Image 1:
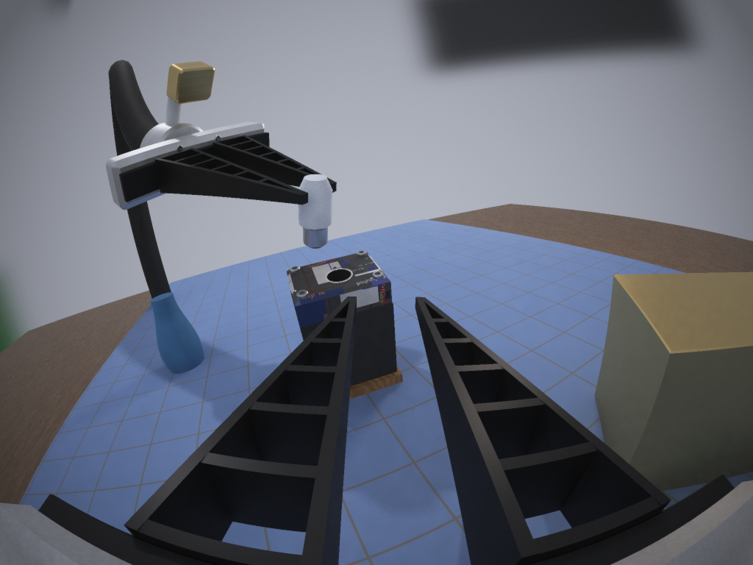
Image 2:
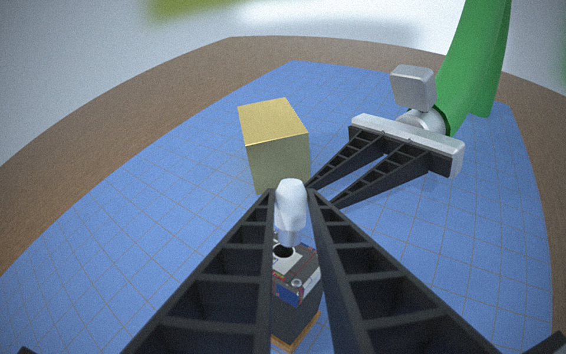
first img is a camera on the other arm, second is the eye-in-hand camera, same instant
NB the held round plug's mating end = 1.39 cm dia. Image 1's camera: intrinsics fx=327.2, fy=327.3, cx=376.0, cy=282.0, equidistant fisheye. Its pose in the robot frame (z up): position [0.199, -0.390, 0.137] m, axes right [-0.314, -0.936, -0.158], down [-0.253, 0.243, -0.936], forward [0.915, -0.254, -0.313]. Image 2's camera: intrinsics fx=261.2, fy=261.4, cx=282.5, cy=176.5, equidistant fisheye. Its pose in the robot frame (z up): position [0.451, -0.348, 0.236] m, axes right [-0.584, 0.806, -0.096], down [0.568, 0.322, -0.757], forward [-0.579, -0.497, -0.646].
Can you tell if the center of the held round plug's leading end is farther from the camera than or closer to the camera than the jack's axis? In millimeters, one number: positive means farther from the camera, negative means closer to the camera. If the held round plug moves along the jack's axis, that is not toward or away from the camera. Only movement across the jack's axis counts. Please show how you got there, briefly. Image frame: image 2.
Image 2: tip at (289, 243), jack at (283, 250)
Image 1: tip at (315, 244), jack at (338, 275)
Let g be the gap along the axis, d the offset away from image 2's camera, and s the offset to the right in image 2
s ≈ 3.6 mm
In image 2 it looks 5.0 mm out along the axis: 0.71 g + 0.71 d - 0.01 s = 5.0
In image 1 it looks 19.4 mm out along the axis: 0.87 g - 0.37 d - 0.34 s = 19.4
Solving: g = 18.7 mm, d = -11.7 mm
Answer: -11.7
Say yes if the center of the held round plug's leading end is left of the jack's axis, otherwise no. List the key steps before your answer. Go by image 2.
Tip at (289, 243), jack at (283, 250)
Gap along the axis ≈ 18.8 mm
Pushed straight in, it lands at (287, 263)
Its miss has a component of 5.3 px right
Scale that way ≈ 1.5 px/mm
Offset = 5.3 / 1.5 = 3.5 mm
Answer: No
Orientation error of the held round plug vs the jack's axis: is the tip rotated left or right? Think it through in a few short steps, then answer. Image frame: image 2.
Tip at (289, 243)
30 mm back along its center line: (290, 197)
If it were straight, that would be at (293, 202)
The difference has a component of 2.5 px left
At about 1.83 px/mm, that's 2.5 / 1.83 = 1.4 mm
Its rear end leans asin(1.4 / 30) = 3° that way, so its tip points right
Answer: Right
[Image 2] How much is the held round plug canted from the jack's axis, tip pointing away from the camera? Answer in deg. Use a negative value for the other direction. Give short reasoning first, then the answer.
If it were straight, the held round plug would be seen about 47° from end-on
It's seen about 56° from end-on
Its rear end leans 56 - 47 = 9° farther from the camera, so its tip points closer to the camera
Answer: -9
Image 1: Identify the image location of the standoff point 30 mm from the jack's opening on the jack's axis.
(331, 227)
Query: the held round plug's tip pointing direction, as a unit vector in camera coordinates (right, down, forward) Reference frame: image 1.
[-0.08, 0.81, 0.58]
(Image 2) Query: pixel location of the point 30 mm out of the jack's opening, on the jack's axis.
(285, 216)
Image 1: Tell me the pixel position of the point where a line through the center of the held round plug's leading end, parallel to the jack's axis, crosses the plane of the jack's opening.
(320, 273)
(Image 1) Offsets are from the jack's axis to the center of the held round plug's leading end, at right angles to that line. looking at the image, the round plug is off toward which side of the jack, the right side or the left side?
the left side
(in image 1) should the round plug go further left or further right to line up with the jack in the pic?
further right
